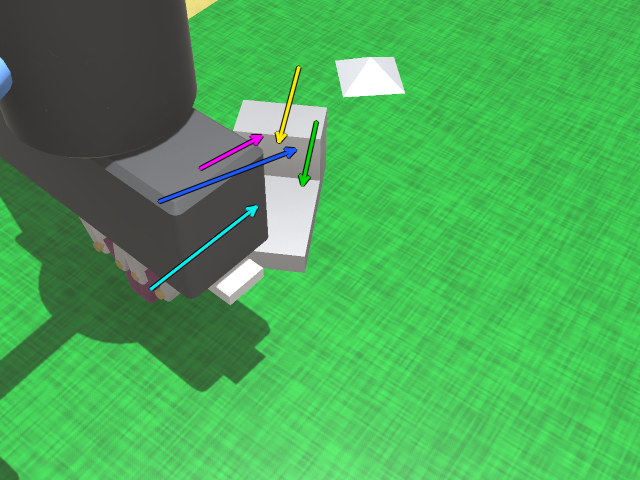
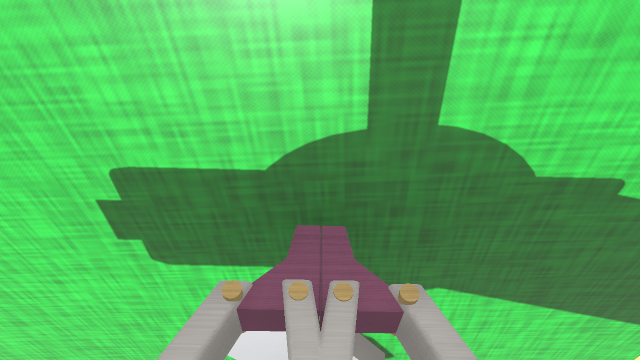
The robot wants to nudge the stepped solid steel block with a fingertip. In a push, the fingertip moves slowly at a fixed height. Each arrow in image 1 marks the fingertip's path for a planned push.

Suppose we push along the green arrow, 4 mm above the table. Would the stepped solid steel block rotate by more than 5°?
Yes.
